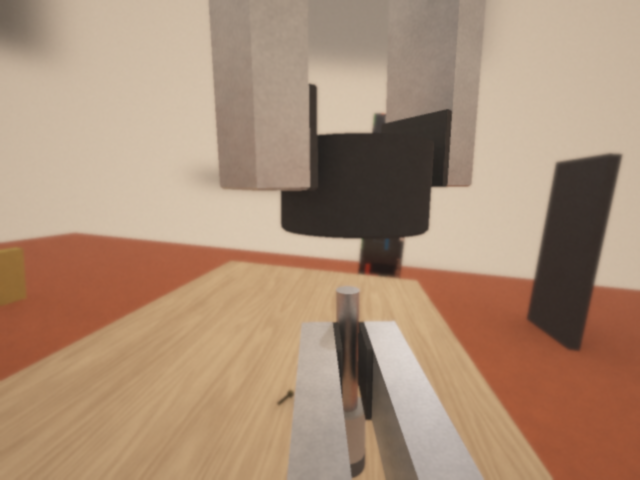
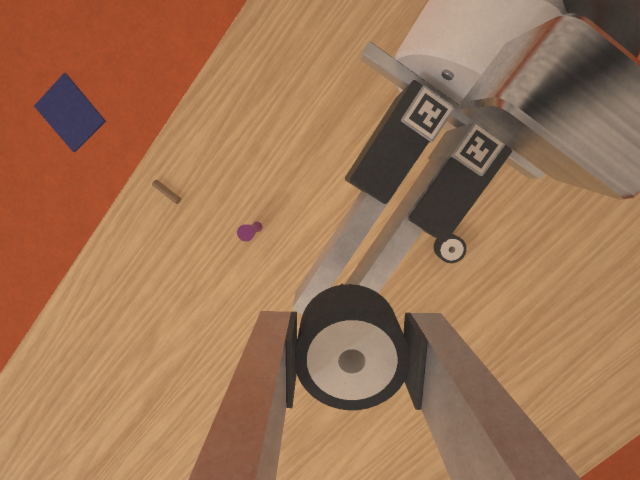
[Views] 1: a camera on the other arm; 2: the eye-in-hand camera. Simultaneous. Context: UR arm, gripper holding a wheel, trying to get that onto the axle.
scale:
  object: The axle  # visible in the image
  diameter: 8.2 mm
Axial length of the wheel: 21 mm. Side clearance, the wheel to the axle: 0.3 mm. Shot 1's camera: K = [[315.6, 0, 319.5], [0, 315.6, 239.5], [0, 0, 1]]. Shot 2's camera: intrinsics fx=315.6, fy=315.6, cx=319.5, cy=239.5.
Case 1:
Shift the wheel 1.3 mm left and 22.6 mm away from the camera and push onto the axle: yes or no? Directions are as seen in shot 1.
Yes. It's already straight, so go ahead.
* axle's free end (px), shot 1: [347, 289]
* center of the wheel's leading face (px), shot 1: [353, 229]
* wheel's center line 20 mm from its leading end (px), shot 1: [354, 149]
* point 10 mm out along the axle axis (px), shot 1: [348, 261]
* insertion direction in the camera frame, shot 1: [0.01, 0.98, 0.18]
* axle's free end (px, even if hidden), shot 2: [315, 339]
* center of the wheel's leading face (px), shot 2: [348, 328]
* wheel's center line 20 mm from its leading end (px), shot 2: [351, 359]
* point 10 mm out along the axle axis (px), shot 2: [315, 351]
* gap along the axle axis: 24.4 mm
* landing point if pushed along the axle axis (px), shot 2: [343, 302]
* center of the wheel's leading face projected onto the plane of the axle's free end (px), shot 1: [351, 317]
